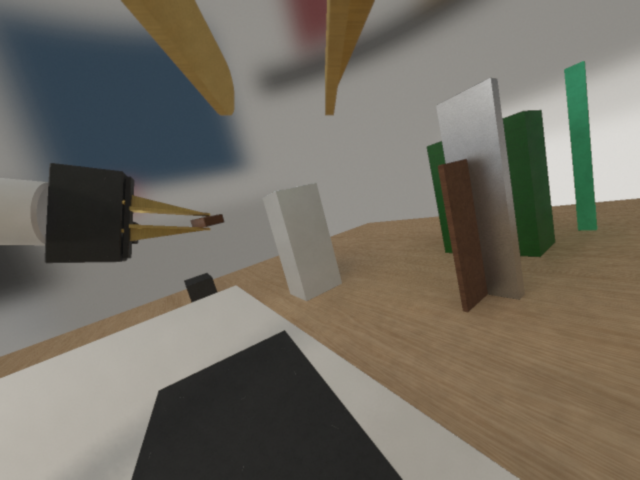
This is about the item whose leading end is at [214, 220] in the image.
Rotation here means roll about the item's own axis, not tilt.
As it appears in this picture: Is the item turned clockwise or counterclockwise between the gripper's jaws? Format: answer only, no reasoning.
counterclockwise
